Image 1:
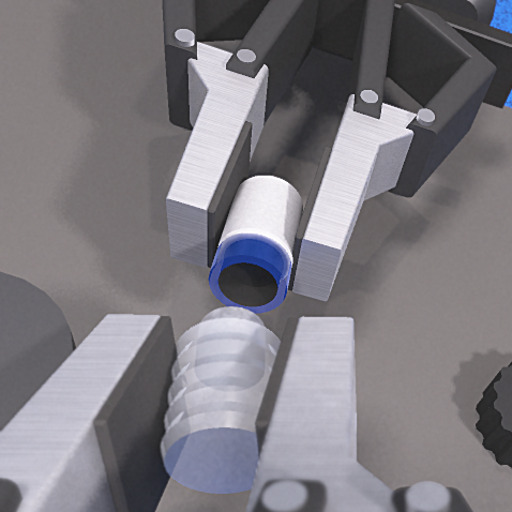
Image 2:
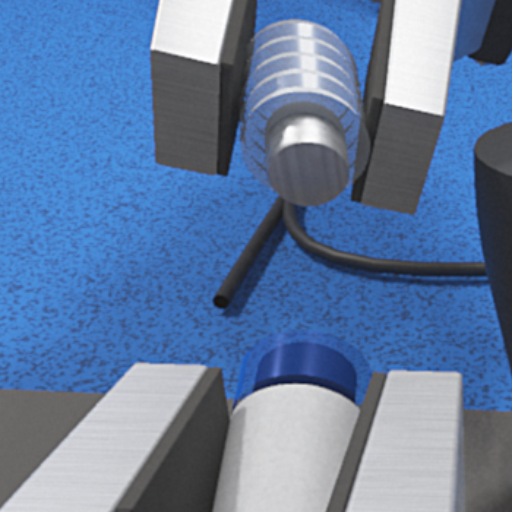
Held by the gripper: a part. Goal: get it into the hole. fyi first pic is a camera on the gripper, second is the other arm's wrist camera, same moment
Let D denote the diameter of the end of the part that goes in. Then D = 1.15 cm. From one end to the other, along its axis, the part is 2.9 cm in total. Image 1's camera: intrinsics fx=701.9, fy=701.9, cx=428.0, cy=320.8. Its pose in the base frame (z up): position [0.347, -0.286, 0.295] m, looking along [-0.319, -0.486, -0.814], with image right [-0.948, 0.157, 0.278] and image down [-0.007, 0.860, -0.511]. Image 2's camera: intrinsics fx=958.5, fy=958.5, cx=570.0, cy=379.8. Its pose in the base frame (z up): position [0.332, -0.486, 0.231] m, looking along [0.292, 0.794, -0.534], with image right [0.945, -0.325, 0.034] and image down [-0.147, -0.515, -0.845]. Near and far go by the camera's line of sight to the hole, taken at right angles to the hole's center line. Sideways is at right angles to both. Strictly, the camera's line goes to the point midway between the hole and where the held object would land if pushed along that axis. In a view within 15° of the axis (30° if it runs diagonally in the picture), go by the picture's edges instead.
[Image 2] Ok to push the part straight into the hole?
No. Tilt the part's rear end 8° right, pivoting on its tip. Shift the part 3 mm right and 13 mm away from the camera. Then slide it straight in.
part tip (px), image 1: (232, 328)
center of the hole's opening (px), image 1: (248, 285)
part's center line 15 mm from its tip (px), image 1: (228, 392)
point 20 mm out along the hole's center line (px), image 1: (230, 351)
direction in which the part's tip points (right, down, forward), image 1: [-0.15, -0.69, 0.71]
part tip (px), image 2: (308, 174)
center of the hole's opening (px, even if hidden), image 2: (307, 377)
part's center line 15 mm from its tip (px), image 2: (303, 116)
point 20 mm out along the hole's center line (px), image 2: (319, 279)
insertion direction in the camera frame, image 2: [0.10, 0.72, -0.69]
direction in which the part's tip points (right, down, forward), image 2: [0.23, 0.73, -0.65]
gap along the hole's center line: 27 mm
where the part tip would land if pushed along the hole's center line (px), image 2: (289, 299)
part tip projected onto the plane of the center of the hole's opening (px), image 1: (256, 237)
